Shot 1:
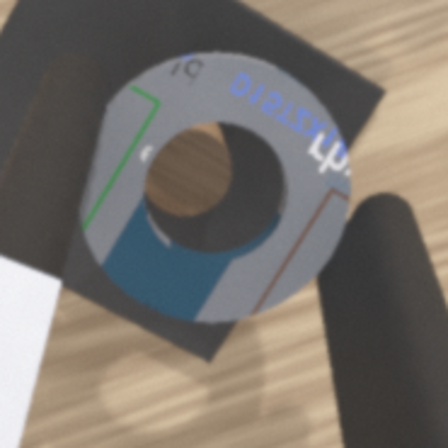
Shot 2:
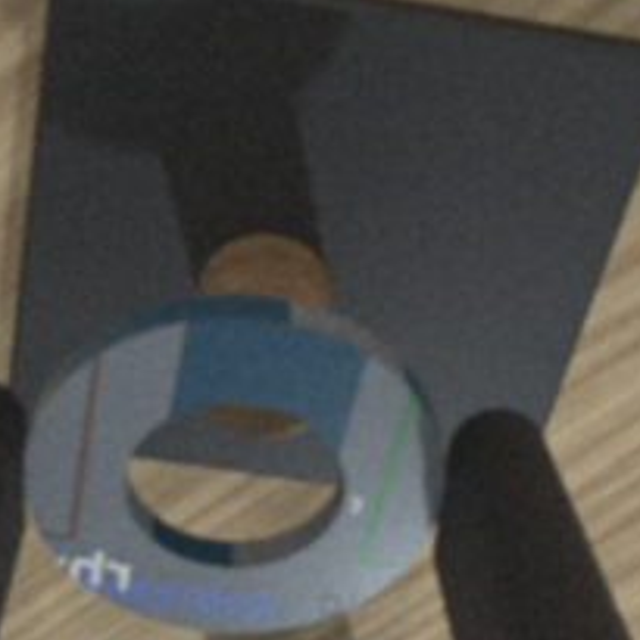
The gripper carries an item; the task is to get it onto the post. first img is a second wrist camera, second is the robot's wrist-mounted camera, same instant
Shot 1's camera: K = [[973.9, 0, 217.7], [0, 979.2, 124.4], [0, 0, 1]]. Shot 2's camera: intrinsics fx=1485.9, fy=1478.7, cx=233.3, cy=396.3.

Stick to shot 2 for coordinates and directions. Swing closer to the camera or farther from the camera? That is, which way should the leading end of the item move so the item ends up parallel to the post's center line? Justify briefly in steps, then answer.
If it were straight, the item would be seen about 38° from end-on
It's seen about 41° from end-on
Its tail end leans 41 - 38 = 3° farther from the camera, so its leading end points closer to the camera
So: Farther
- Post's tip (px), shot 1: (186, 172)
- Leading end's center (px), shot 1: (213, 185)
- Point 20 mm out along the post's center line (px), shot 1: (193, 209)
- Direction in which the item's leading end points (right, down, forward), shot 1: [-0.09, -0.21, 0.97]
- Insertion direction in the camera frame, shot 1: [-0.09, -0.25, 0.97]
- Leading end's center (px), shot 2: (234, 461)
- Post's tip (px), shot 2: (264, 382)
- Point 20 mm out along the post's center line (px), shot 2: (265, 496)
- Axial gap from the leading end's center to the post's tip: 11.3 mm
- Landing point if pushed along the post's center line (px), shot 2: (235, 399)
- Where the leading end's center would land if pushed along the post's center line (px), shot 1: (208, 165)
